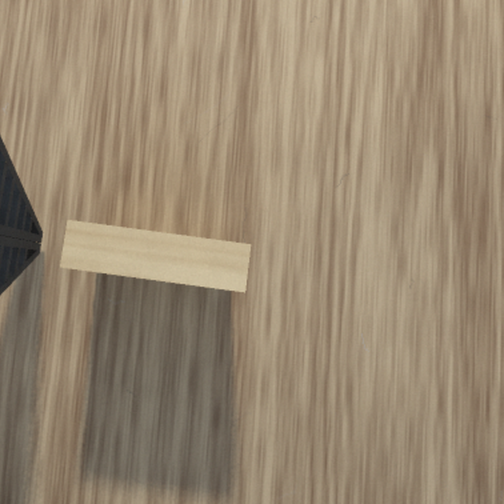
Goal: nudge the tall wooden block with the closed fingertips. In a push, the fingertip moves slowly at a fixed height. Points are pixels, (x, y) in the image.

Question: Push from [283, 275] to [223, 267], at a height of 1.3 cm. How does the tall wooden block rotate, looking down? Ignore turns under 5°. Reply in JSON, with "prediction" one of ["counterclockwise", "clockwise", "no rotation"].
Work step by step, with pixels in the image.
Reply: In the image, it goes mostly left.
The center of mass is at [160, 258].
The push's line passes through the center of mass.
Pushing left, through the center of mass, slides it with almost no turn.
Answer: {"prediction": "no rotation"}
